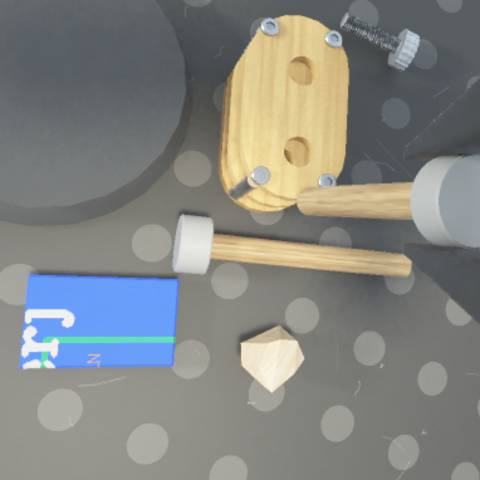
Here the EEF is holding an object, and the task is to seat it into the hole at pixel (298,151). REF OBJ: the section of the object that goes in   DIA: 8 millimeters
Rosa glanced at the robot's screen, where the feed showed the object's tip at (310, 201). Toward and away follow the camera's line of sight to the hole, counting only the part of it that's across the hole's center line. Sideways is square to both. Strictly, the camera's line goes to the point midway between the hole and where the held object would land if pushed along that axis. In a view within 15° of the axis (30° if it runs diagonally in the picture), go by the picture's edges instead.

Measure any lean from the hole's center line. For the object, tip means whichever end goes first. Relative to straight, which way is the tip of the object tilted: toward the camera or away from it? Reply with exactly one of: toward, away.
toward
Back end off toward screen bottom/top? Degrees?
Toward screen bottom, 8.7°
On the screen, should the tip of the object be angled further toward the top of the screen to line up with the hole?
No
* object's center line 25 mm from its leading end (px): (349, 201)
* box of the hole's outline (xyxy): [283, 136, 313, 166]
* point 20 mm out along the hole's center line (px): (320, 137)
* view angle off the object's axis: 22.9°
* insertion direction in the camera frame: [-0.40, 0.12, 0.91]
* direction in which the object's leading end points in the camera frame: [-0.49, 0.00, 0.87]
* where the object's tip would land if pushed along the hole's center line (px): (307, 202)
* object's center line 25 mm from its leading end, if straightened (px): (340, 189)
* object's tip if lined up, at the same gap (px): (301, 150)
